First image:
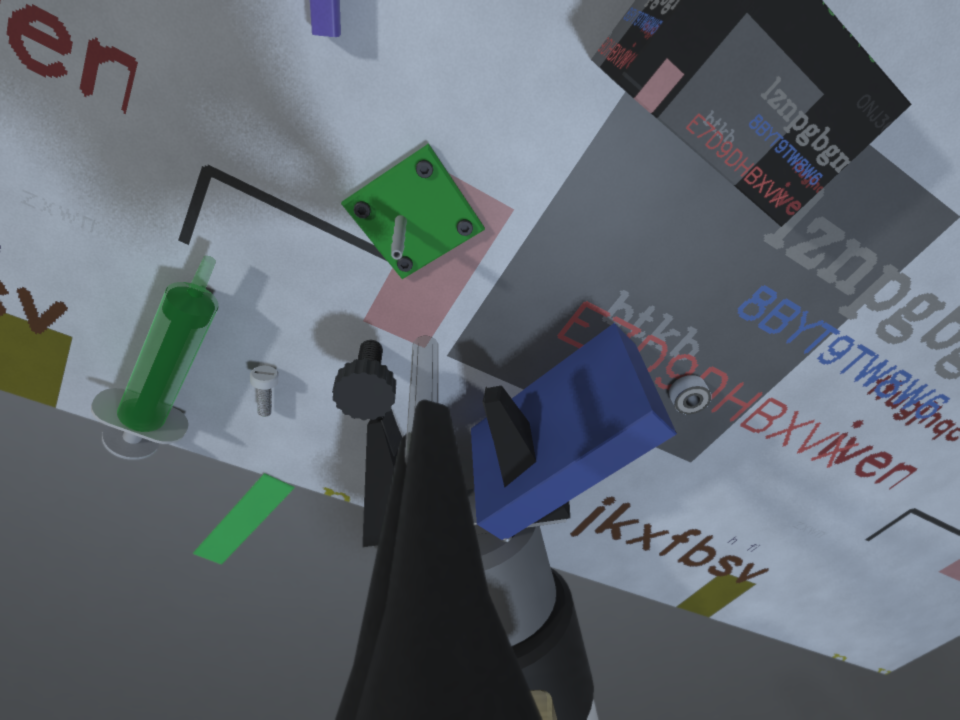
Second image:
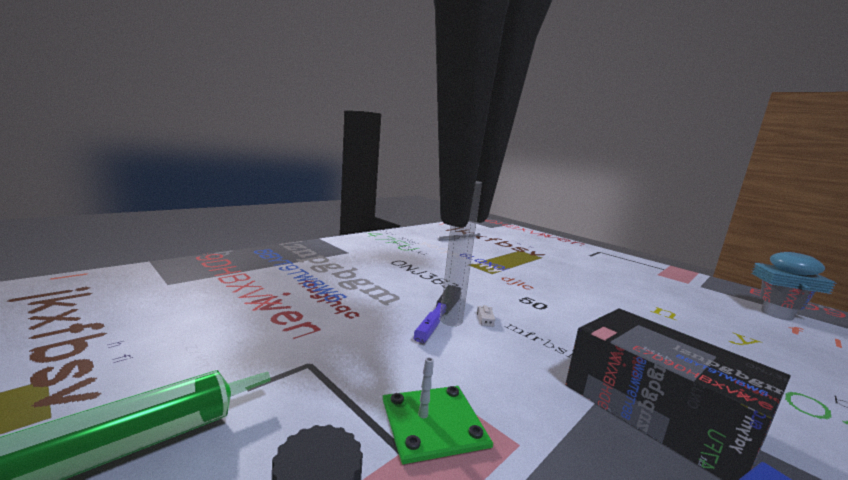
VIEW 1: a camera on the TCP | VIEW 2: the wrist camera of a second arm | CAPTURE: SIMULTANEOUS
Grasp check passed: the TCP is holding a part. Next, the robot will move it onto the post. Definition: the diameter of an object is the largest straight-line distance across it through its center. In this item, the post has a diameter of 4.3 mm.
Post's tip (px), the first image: (396, 254)
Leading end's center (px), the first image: (425, 345)
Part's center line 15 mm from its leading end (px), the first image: (424, 376)
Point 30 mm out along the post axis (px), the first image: (390, 302)
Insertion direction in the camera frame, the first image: [-0.05, -0.59, 0.80]
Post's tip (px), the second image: (429, 359)
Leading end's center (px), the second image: (451, 321)
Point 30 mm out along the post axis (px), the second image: (437, 292)
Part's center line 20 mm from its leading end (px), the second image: (458, 266)
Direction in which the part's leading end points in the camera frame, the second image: [-0.10, 0.96, 0.26]
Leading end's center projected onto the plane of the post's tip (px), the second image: (442, 390)
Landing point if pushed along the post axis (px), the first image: (427, 299)
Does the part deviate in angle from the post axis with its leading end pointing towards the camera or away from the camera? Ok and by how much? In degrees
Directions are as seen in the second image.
0°
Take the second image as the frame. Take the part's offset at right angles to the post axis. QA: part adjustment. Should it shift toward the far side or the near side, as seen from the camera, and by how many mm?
Far side, 18.3 mm
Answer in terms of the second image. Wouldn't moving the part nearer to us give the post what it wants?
No
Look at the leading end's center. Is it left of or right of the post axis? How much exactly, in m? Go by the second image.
0.0064 m right
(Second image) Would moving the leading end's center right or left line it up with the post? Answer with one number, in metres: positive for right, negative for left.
-0.0064
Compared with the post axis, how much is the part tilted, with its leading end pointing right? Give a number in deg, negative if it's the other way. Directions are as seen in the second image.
0
